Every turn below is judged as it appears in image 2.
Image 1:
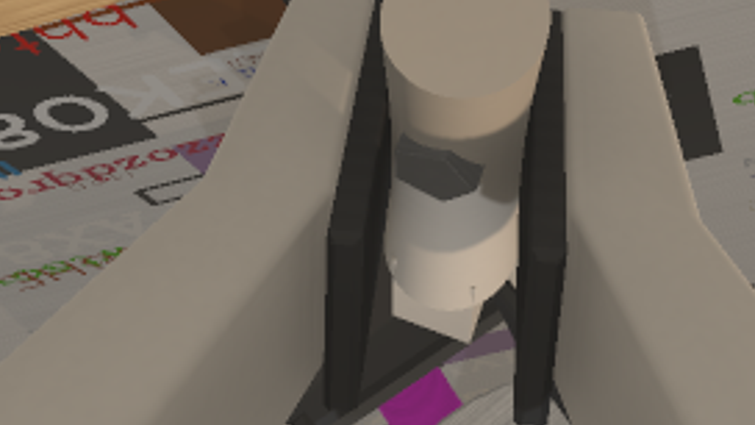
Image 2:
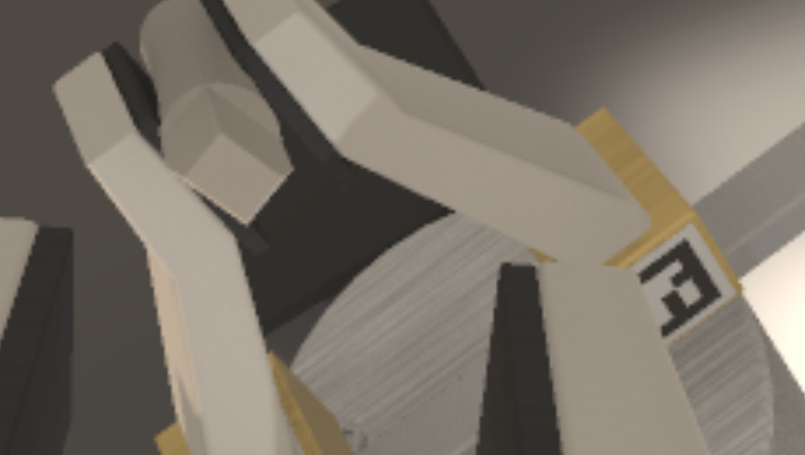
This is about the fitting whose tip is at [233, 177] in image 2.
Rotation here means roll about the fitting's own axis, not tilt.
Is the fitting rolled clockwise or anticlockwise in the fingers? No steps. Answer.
Anticlockwise
